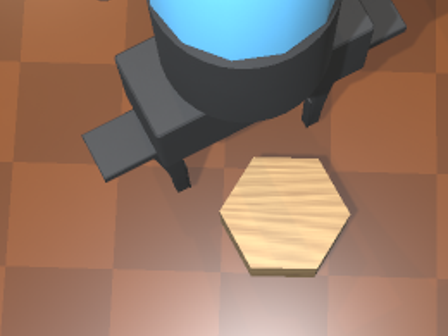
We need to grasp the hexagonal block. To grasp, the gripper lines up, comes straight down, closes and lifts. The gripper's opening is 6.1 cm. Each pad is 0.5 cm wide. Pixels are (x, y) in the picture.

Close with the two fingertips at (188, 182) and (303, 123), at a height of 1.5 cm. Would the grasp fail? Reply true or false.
true
